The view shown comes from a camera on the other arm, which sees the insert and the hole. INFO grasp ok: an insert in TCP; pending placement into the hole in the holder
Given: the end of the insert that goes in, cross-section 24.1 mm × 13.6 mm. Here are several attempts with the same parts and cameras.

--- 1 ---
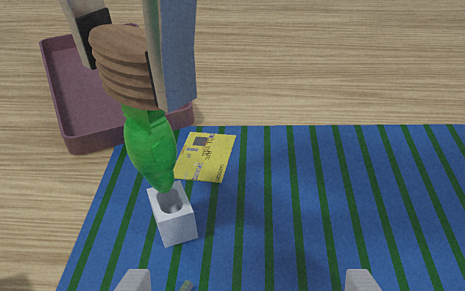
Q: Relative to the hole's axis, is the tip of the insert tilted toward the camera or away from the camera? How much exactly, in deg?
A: Toward, 2°

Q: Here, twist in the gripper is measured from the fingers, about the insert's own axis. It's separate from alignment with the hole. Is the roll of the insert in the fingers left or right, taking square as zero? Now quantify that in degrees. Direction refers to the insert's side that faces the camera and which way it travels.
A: Left, 3°

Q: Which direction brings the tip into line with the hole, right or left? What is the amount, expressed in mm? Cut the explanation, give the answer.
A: Right, 3.0 mm

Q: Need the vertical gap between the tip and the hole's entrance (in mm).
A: 8.0 mm

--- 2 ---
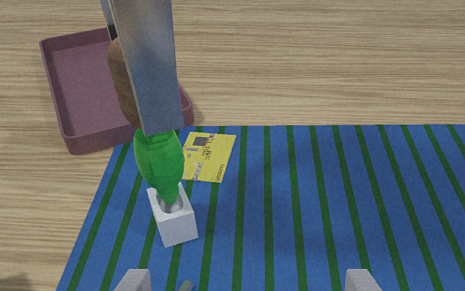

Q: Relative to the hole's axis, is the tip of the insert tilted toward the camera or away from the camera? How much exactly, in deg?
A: 0°

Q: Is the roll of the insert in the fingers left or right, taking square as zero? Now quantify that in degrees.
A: 0°

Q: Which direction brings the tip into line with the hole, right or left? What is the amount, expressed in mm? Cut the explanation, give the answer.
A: 0.0 mm

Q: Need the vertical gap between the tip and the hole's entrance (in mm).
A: 3.6 mm

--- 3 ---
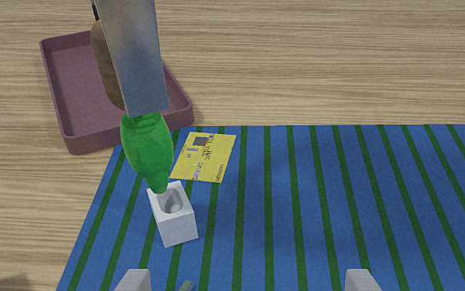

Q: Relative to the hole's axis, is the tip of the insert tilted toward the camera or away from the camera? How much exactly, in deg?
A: Toward, 1°

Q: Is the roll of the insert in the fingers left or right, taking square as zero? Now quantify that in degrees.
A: 0°

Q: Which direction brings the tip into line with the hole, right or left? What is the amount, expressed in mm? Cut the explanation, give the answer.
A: Right, 4.7 mm

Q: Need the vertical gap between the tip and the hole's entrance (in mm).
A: 13.1 mm

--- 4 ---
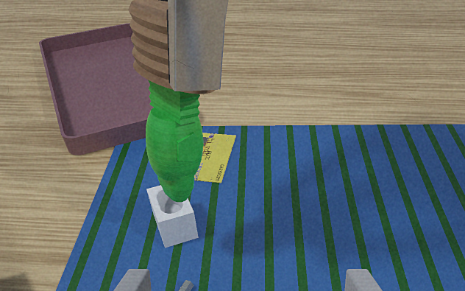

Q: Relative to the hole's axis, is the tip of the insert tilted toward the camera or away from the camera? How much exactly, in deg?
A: Toward, 8°

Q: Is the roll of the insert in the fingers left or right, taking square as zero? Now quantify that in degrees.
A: Right, 18°

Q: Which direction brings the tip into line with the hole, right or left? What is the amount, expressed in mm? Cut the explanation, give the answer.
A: Left, 4.4 mm

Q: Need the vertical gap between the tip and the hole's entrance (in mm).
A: 27.1 mm

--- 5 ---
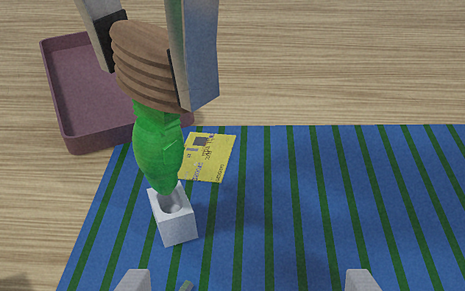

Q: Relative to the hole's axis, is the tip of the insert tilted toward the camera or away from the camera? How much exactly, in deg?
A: 0°

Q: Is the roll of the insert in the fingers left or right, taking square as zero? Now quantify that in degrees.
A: Left, 2°

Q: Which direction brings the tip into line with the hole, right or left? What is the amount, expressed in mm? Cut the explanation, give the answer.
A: Right, 2.9 mm

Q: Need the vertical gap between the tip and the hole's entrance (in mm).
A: 10.2 mm

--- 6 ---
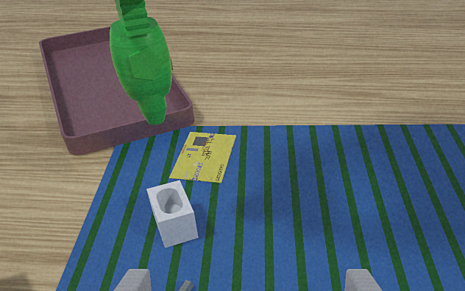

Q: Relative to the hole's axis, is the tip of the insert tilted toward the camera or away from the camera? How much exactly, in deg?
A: Toward, 2°

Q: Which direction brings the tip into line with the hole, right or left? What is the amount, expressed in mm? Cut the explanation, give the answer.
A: Left, 2.1 mm

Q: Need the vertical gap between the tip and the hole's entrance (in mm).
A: 58.7 mm
